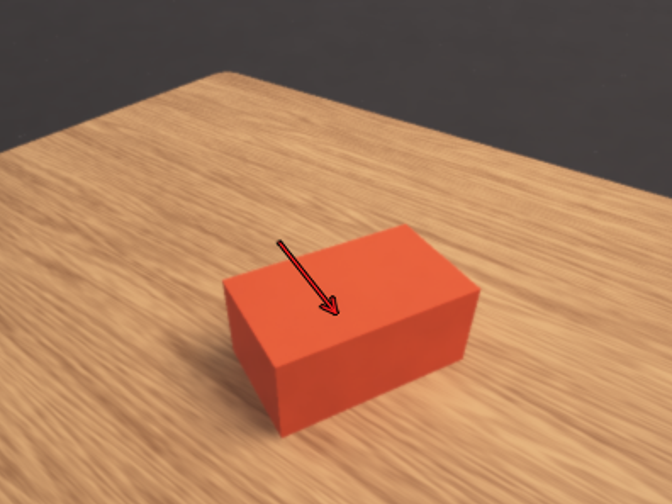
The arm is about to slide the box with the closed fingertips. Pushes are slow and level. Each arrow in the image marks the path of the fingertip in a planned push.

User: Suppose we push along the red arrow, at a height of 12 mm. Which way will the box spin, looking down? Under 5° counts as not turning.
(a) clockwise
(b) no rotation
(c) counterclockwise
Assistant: b

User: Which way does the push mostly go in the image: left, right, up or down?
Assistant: down

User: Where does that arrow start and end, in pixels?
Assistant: From (279, 242) to (335, 312)
